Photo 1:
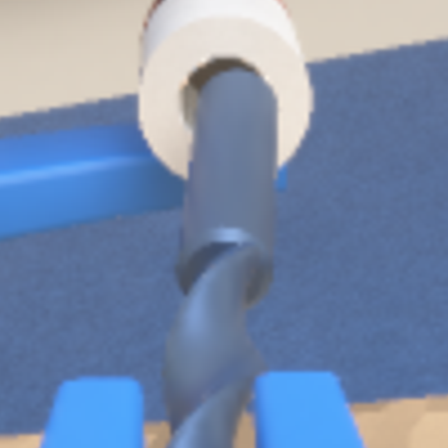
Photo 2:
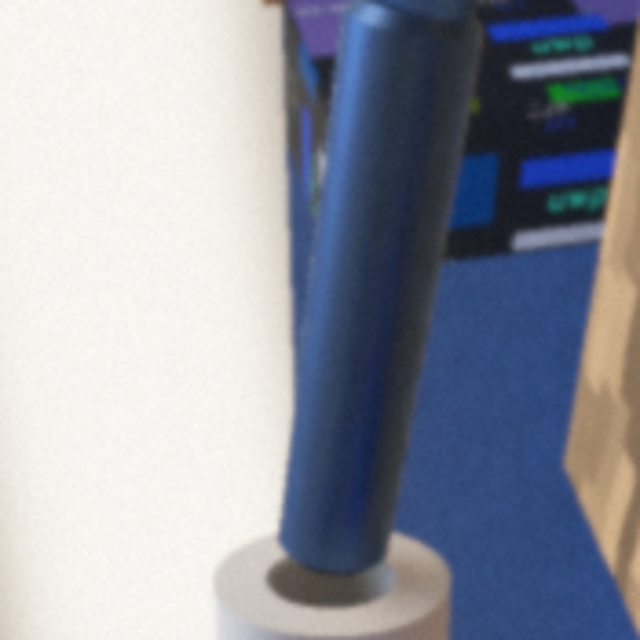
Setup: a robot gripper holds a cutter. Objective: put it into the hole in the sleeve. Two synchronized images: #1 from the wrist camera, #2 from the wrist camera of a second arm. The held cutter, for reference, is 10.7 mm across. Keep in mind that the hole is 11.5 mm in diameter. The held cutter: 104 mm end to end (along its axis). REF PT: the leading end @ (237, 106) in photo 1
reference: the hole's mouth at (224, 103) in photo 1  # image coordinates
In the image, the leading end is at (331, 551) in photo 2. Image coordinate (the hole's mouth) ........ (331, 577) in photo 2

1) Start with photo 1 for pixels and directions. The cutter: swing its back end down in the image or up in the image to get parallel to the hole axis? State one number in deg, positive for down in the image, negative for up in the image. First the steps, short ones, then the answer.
Leading end at (237, 106)
50 mm back along its center line: (222, 290)
If it were straight, that would be at (254, 226)
The difference has a component of 65.2 px down in the image
At about 9.0 px/mm, that's 65.2 / 9.0 = 7.2 mm
Its back end leans asin(7.2 / 50) = 8° that way, so its leading end points up in the image
Answer: -8
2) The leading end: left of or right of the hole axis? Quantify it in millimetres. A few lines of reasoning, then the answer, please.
Leading end at (237, 106), hole at (224, 103)
Gap along the axis ≈ 1.8 mm
Pushed straight in, it lands at (237, 102)
Its miss has a component of 12.9 px right
Scale that way ≈ 7.61 px/mm
Offset = 12.9 / 7.61 = 1.7 mm
Answer: right, 1.7 mm
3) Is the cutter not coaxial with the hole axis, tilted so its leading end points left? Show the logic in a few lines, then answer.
Leading end at (237, 106)
50 mm back along its center line: (222, 290)
If it were straight, that would be at (254, 226)
The difference has a component of 30.2 px left
At about 9.43 px/mm, that's 30.2 / 9.43 = 3.2 mm
Its back end leans asin(3.2 / 50) = 4° that way, so its leading end points right
Answer: no
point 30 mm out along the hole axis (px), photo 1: (231, 168)
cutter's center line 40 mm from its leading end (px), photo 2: (400, 103)
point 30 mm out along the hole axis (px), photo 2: (328, 250)
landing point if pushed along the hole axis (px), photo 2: (331, 569)
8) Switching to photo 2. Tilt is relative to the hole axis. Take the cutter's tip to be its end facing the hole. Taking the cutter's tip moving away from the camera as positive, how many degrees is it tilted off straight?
4°
